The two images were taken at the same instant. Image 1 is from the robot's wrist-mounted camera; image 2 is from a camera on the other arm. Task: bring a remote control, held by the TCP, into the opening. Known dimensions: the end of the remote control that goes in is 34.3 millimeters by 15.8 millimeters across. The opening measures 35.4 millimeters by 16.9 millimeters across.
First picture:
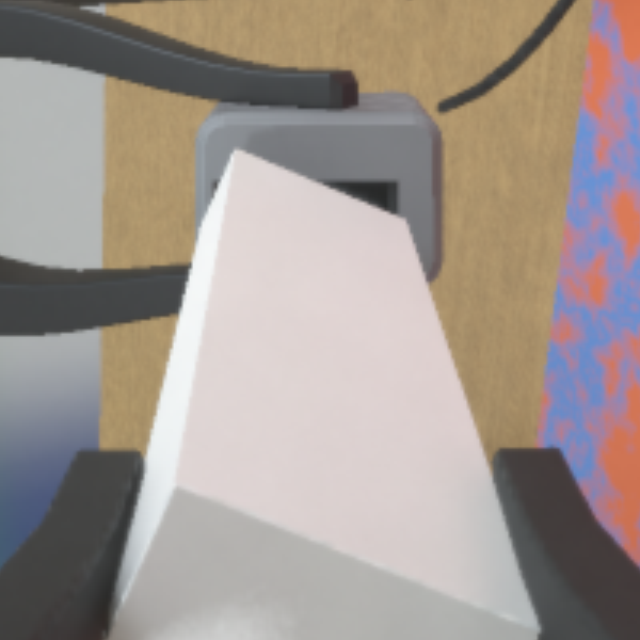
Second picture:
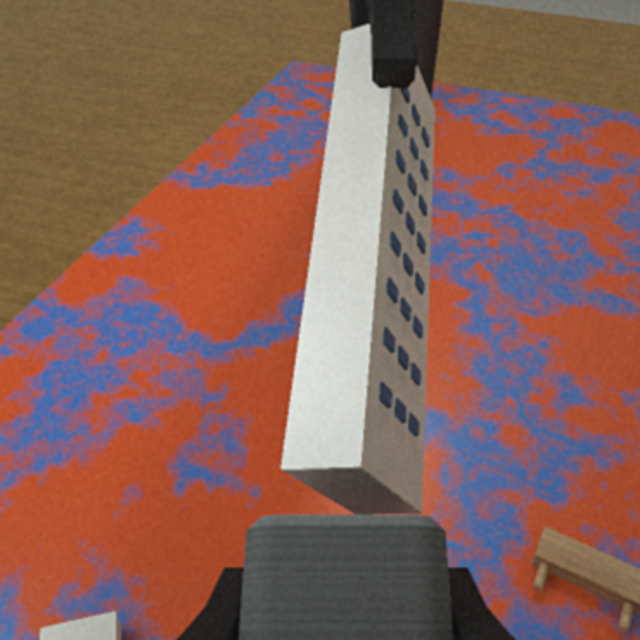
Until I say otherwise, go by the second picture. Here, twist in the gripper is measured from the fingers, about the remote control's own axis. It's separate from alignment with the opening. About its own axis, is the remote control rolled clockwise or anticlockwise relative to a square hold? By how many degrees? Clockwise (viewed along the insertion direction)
clockwise, 24 deg
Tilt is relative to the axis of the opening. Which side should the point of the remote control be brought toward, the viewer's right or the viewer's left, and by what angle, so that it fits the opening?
The viewer's right, 5°
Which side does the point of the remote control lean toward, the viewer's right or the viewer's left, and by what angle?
The viewer's left, 5°
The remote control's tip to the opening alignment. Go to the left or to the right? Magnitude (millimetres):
right, 2.1 mm
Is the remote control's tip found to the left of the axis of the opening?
yes
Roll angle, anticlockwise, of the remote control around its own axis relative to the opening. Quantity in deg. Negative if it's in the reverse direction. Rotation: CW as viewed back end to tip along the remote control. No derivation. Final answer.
-24
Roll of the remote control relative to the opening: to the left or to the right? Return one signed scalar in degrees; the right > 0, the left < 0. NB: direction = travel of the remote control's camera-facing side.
-24
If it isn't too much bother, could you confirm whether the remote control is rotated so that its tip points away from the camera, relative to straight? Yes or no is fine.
No
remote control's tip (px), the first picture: (303, 222)
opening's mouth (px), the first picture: (305, 225)
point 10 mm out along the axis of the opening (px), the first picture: (305, 236)
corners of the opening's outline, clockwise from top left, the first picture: (213, 181), (398, 180), (398, 269), (213, 270)
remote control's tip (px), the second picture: (356, 494)
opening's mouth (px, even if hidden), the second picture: (367, 533)
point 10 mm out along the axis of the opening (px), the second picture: (367, 481)
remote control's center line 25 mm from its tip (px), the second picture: (366, 378)
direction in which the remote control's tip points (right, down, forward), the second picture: [-0.09, 0.87, -0.49]
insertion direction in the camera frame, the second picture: [0.00, 0.88, -0.47]
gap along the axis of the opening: 7.4 mm
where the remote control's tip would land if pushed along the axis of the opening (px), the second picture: (357, 533)
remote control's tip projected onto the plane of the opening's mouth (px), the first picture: (304, 214)
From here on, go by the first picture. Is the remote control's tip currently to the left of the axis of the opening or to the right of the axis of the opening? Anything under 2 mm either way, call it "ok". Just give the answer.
ok
